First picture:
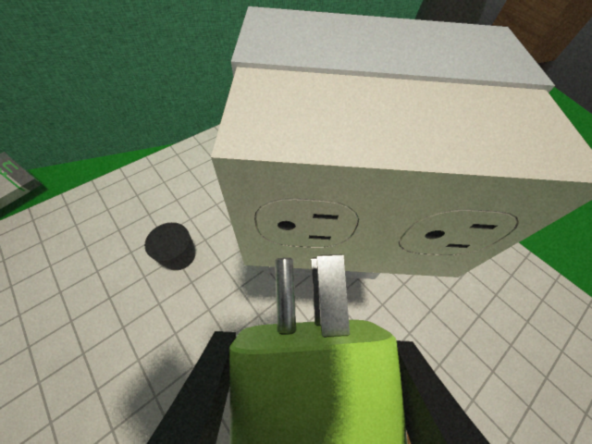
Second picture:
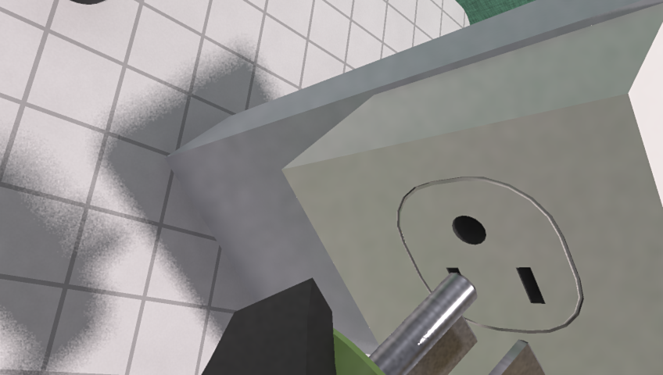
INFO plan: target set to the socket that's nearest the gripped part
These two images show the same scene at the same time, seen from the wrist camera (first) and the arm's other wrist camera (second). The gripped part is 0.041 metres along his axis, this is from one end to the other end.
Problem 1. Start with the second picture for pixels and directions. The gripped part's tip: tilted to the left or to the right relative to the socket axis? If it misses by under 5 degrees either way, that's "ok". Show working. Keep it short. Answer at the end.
Tip at (483, 313)
10 mm back along its center line: (435, 365)
If it were straight, that would be at (453, 367)
The difference has a component of 15.6 px to the left
At about 8.19 px/mm, that's 15.6 / 8.19 = 1.9 mm
Its tail end leans asin(1.9 / 10) = 11° that way, so its tip points to the right
=> Right
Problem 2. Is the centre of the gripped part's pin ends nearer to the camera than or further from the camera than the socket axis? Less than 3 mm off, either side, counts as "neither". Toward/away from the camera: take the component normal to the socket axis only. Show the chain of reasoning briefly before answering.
The second picture: tip at (483, 313), socket at (482, 259)
The first picture: tip at (306, 257), socket at (305, 226)
Let g be the gap along the axis, d the offset away from the second picture's camera, and s the offset to the right in the second picture
s ≈ 4.0 mm
In the second picture it looks 6.3 mm out along the axis: 0.72 g + 0.69 d - 0.02 s = 6.3
In the first picture it looks 0.3 mm across the axis (right is positive): 0.7 d + 0.72 s = 0.3
Solving: g = 12.4 mm, d = -3.7 mm
=> Nearer
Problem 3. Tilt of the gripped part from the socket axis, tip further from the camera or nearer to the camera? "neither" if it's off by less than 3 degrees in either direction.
Nearer
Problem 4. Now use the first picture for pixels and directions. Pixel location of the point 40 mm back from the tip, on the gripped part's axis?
(315, 428)
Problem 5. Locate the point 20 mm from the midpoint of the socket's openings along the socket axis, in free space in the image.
(304, 291)
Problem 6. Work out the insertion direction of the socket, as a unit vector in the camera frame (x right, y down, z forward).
[0.04, -0.85, 0.52]
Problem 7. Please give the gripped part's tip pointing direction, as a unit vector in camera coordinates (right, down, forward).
[-0.05, -0.98, 0.18]
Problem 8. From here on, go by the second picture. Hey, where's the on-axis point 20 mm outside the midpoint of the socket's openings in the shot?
(426, 349)
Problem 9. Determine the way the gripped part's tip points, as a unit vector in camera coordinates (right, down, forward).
[0.72, -0.62, 0.31]
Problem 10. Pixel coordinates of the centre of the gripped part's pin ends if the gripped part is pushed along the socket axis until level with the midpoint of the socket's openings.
(513, 259)
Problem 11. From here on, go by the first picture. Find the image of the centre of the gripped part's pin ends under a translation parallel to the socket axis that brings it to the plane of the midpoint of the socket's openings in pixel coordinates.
(307, 217)
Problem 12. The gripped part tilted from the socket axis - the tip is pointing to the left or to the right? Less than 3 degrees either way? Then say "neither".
Left
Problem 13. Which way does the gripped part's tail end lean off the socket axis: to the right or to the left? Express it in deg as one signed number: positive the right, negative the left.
5
